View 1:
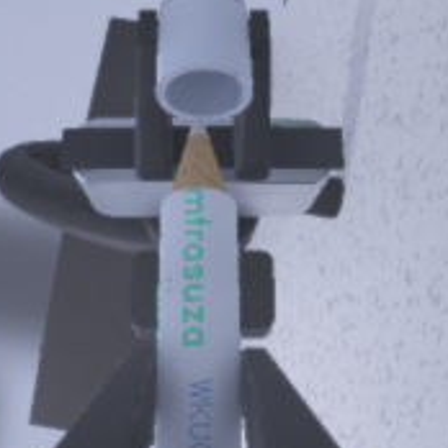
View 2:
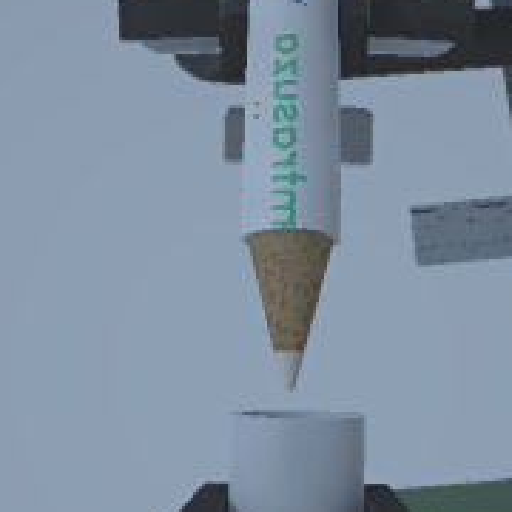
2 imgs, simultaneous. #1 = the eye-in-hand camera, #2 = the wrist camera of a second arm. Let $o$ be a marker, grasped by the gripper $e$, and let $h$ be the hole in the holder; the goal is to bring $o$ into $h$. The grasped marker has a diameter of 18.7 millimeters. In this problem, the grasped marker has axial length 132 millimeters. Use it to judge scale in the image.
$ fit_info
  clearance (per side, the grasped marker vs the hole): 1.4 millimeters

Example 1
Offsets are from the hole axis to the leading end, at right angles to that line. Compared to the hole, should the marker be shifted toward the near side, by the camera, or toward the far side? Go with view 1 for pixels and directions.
Toward the near side, 5.3 mm.
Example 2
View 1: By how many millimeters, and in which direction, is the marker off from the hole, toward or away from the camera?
5.3 mm away from the camera
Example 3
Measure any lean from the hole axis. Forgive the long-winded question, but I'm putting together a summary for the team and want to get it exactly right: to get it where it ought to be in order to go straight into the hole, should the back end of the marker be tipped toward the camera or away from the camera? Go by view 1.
Away
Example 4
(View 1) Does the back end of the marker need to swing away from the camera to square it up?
Yes
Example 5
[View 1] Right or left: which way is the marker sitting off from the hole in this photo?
left
